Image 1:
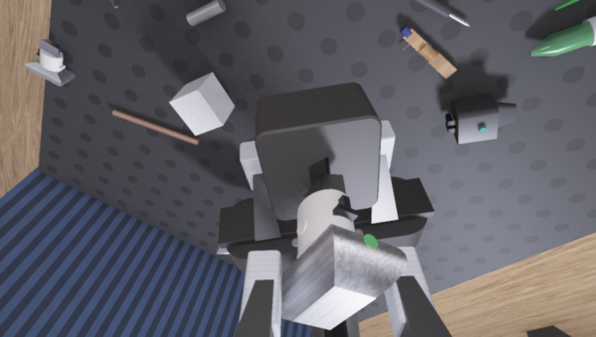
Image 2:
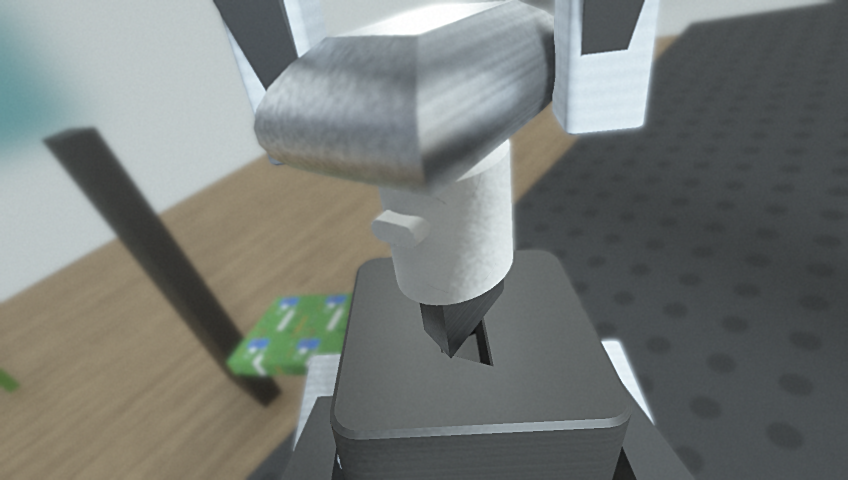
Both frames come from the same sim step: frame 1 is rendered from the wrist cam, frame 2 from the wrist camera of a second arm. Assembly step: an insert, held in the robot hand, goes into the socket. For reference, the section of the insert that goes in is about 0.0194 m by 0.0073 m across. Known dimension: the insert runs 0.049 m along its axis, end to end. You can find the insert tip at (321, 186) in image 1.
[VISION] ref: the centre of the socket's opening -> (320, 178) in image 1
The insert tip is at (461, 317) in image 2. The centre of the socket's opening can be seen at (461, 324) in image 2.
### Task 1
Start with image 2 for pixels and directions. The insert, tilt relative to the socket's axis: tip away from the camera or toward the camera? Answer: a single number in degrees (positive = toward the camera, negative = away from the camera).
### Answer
-1.4
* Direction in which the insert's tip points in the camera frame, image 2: [0.13, 0.84, 0.53]
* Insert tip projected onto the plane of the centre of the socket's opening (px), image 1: (320, 181)
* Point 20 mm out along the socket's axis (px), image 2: (461, 230)
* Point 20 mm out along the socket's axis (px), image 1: (328, 216)
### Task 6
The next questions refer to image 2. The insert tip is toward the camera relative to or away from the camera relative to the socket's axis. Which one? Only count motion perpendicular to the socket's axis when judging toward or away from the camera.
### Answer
Toward
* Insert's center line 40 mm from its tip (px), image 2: (435, 90)
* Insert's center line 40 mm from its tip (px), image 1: (329, 280)
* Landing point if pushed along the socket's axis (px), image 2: (461, 330)
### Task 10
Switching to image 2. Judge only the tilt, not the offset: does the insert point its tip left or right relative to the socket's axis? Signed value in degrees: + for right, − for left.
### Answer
4.7
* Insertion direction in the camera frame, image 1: [-0.09, -0.63, 0.77]
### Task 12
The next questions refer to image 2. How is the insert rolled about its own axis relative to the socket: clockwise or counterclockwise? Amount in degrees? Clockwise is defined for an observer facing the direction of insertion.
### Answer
Clockwise, 35.9 degrees
